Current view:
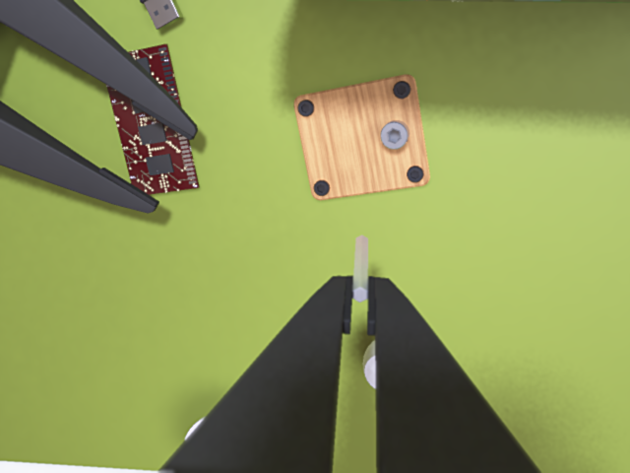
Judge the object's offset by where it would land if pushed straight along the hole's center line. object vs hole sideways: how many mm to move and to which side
3.8 mm, right
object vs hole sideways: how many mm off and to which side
3.8 mm, left
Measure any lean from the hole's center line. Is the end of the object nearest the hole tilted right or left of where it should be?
left
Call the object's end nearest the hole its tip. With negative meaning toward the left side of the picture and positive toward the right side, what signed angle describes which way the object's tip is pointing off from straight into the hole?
-10°
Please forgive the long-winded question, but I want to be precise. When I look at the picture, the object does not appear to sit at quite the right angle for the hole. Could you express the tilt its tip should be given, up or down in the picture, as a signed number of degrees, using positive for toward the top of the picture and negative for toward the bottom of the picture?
-3°
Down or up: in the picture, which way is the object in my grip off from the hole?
down
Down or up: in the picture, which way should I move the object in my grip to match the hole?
up
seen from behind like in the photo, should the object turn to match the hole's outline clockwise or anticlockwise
anticlockwise
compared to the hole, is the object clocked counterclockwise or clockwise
clockwise
